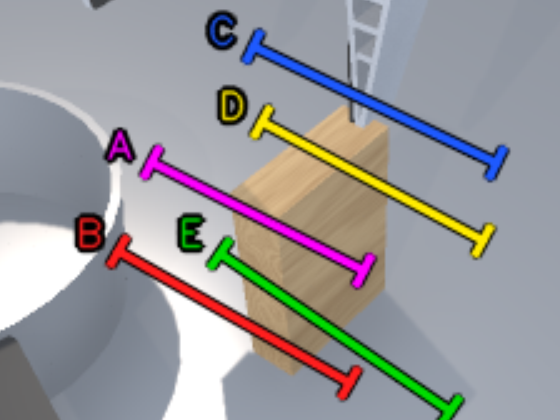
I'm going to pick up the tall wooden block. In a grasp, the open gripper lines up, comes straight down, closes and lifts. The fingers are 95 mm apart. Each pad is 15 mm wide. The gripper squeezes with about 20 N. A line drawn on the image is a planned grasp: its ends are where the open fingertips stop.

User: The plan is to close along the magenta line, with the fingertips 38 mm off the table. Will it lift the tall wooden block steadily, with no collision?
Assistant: Yes.
